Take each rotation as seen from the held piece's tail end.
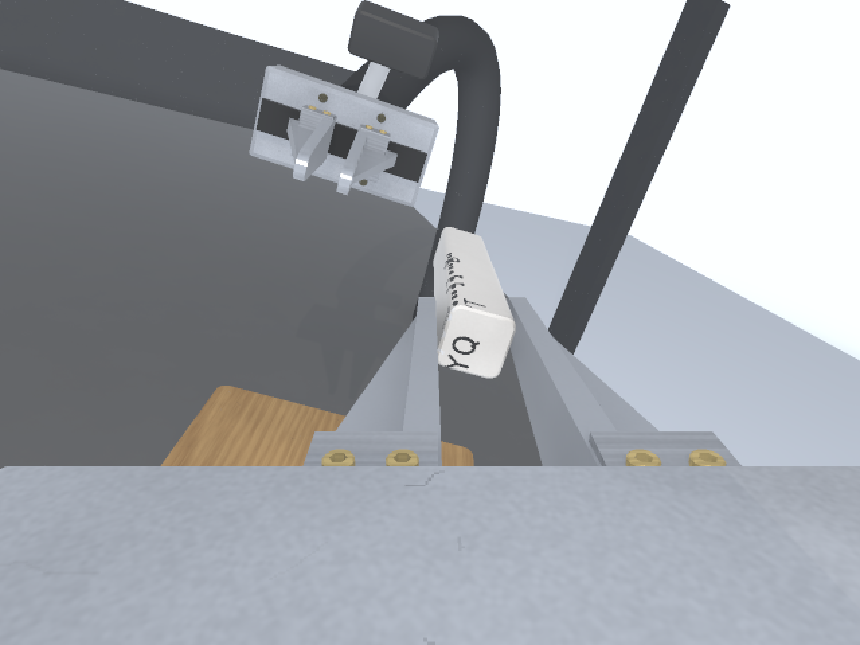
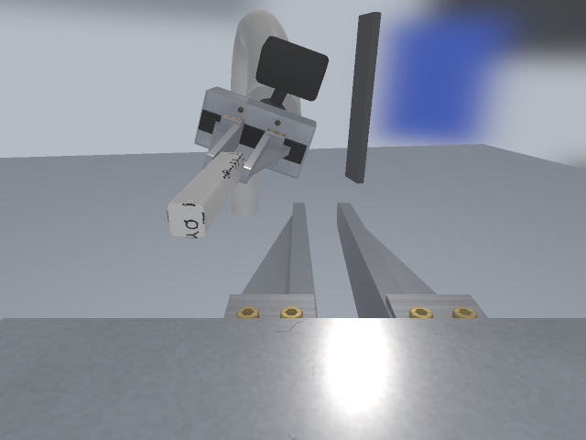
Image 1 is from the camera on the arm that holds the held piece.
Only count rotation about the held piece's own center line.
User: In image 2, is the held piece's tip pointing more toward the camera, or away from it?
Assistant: toward
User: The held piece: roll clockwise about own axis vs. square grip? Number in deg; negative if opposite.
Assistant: 17
